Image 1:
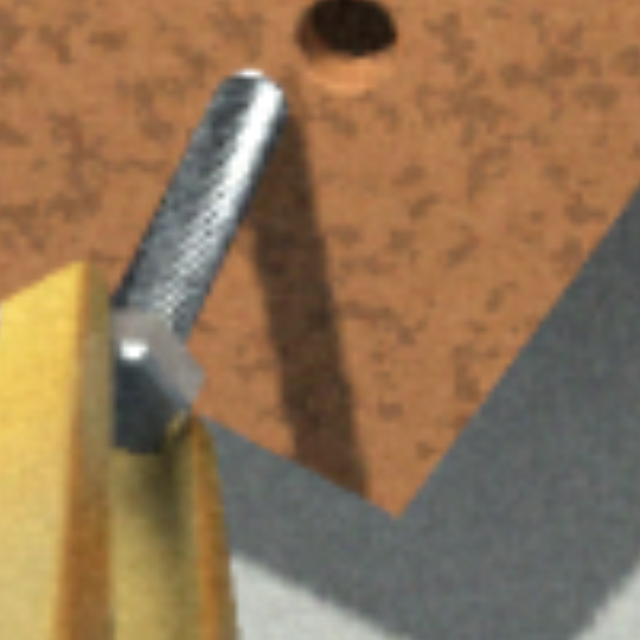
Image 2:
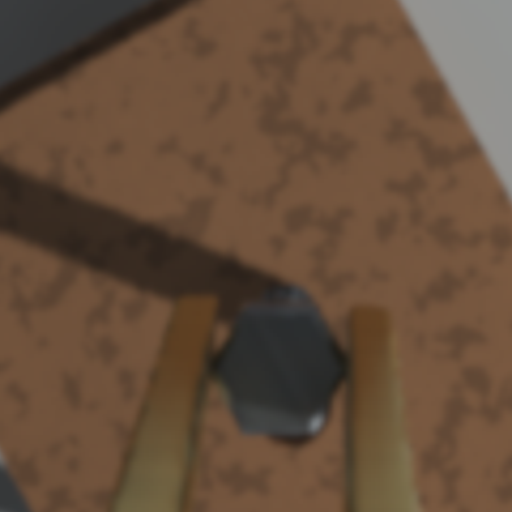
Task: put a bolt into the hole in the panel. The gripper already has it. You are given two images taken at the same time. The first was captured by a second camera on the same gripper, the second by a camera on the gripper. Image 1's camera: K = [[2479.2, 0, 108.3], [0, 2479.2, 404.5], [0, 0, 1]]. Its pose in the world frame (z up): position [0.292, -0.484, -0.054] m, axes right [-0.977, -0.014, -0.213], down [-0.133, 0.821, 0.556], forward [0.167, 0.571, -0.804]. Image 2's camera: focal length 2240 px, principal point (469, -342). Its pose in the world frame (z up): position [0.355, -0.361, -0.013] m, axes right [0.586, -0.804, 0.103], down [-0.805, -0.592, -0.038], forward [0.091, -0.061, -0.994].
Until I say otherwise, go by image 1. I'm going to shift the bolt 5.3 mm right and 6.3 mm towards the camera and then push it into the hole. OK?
Not yet. Swing the bolt's tail end 3° right and 8° towards the camera, pivoting on its leading end. Then make that move, and push it straight in.
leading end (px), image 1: (252, 102)
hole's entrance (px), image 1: (347, 43)
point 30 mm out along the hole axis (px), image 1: (284, 246)
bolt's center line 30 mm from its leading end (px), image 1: (136, 347)
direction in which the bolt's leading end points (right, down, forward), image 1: [0.30, -0.63, 0.72]
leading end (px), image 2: (287, 317)
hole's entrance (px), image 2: (287, 403)
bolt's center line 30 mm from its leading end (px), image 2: (280, 360)
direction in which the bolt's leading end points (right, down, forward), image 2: [-0.06, 0.18, 0.98]
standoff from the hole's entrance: 1.7 mm
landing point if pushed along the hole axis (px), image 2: (286, 312)
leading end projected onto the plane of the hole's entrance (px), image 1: (256, 92)
